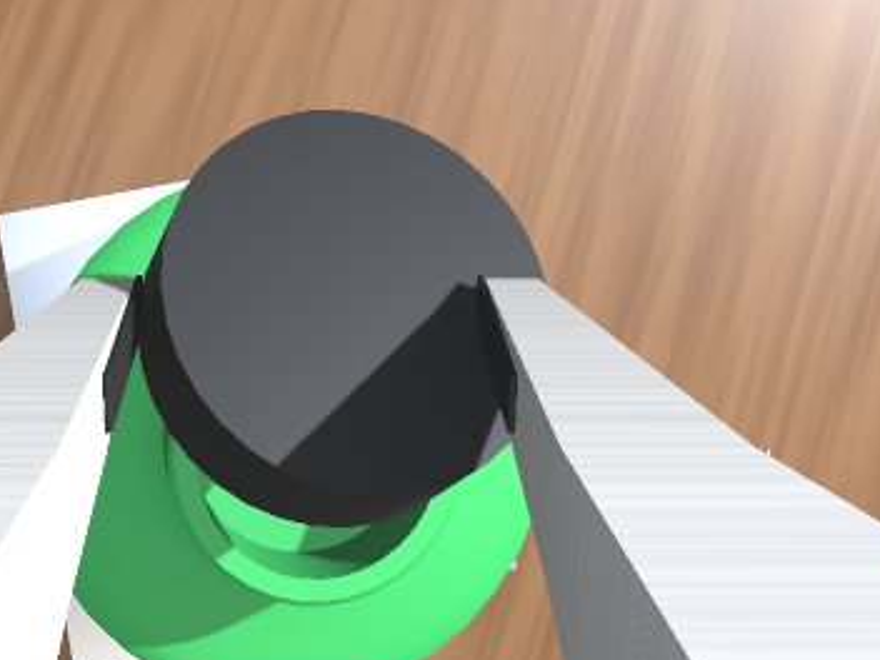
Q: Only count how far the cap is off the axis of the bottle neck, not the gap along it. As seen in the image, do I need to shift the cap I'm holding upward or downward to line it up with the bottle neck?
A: downward

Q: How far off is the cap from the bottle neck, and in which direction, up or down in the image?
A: 17.1 mm up

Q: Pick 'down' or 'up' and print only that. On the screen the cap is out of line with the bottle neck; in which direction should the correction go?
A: down

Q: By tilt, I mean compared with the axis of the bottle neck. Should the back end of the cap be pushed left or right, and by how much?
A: Left, 9°

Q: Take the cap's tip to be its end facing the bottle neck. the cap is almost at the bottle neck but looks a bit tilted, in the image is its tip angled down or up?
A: its tip is angled down.

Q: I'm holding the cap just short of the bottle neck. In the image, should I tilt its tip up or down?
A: Up

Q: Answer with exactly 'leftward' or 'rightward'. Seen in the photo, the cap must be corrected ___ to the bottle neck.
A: rightward

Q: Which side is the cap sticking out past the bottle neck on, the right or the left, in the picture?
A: left

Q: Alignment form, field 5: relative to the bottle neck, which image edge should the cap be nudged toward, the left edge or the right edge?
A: Right edge
